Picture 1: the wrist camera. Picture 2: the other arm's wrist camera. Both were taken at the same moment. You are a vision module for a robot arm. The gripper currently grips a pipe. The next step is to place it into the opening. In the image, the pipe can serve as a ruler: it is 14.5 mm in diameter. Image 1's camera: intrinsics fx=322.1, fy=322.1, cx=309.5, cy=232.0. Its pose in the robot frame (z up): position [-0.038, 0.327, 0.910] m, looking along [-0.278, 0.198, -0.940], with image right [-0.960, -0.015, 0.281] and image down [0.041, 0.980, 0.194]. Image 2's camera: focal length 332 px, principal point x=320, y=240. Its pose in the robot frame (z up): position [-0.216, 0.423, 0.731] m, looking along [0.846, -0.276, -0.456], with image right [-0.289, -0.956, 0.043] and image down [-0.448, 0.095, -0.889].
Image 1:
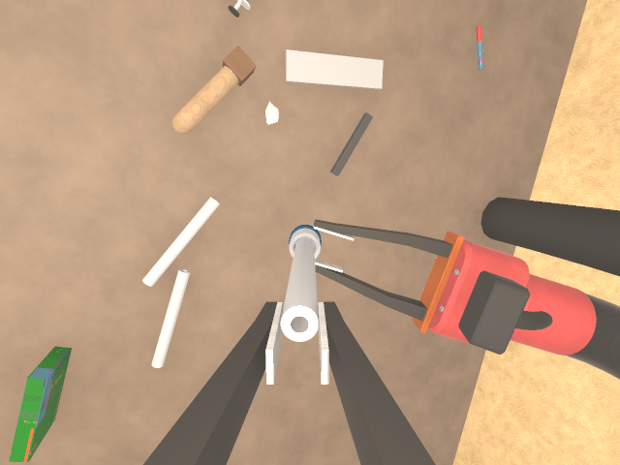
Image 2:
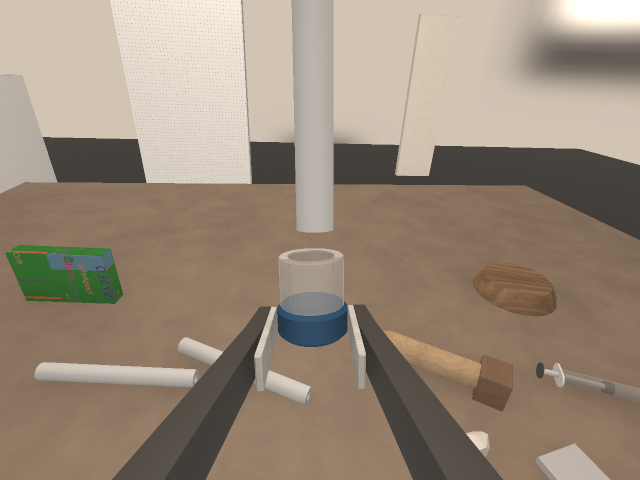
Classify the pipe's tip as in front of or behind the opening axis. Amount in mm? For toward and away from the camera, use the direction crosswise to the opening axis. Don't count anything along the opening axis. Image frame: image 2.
0.6 mm behind
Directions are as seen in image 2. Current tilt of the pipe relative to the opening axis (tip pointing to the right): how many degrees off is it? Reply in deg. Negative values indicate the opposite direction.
-1
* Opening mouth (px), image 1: x=304, y=247
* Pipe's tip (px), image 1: x=304, y=248
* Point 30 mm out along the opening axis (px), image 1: x=304, y=257
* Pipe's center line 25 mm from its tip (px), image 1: x=304, y=256
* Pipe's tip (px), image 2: x=315, y=229
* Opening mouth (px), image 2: x=311, y=255
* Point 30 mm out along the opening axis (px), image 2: x=309, y=177
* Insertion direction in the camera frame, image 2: [0.02, 0.98, 0.20]
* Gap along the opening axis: 10.2 mm
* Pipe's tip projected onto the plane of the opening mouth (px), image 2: x=315, y=254
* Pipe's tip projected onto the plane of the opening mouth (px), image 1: x=304, y=245
